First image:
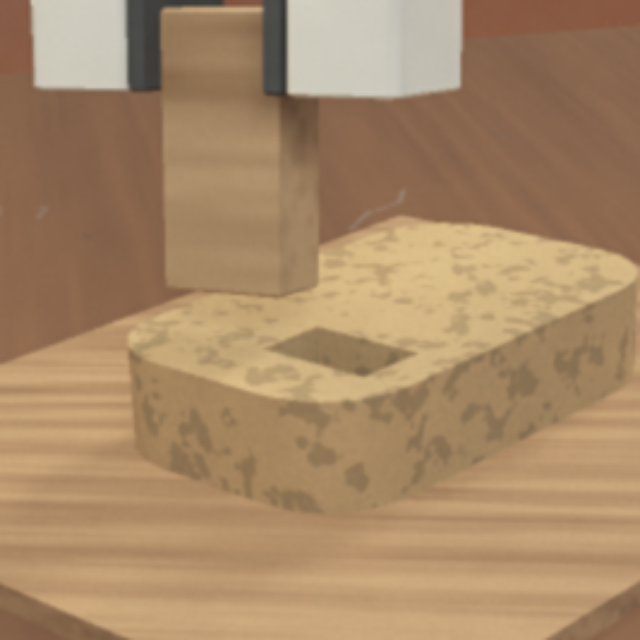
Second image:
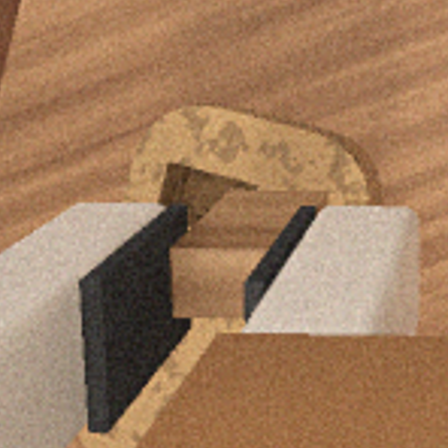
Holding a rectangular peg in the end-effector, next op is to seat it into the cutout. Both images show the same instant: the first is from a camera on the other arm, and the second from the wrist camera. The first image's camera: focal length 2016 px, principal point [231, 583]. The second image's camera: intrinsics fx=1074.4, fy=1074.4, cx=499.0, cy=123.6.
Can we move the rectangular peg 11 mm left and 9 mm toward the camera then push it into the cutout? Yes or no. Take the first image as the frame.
No. That move goes the wrong way. Tilt the rectangular peg's back end 2° left and 9° toward the camera, pivoting on its tip. Turn it 14° clockwise, as seen from its back end. Shift the rectangular peg 11 mm right and 9 mm toward the camera. Then slide it straight in.
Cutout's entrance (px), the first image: [340, 351]
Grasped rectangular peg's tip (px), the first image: [242, 288]
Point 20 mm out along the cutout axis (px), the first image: [334, 181]
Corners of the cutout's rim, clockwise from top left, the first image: [262, 348], [317, 326], [419, 353], [364, 377]
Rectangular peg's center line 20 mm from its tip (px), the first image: [240, 115]
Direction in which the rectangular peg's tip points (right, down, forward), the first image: [0.01, 0.95, 0.30]
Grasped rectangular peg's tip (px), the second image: [280, 218]
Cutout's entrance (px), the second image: [206, 201]
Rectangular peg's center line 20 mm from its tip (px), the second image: [250, 256]
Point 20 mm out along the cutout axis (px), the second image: [161, 214]
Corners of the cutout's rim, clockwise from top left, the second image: [168, 161], [258, 185], [244, 241], [154, 217]
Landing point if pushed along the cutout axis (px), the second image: [289, 214]
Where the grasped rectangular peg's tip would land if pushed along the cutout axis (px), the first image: [244, 330]
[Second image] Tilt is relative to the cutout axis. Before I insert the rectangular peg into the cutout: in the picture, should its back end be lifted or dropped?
Lifted
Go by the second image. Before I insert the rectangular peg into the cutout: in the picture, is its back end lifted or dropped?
Dropped
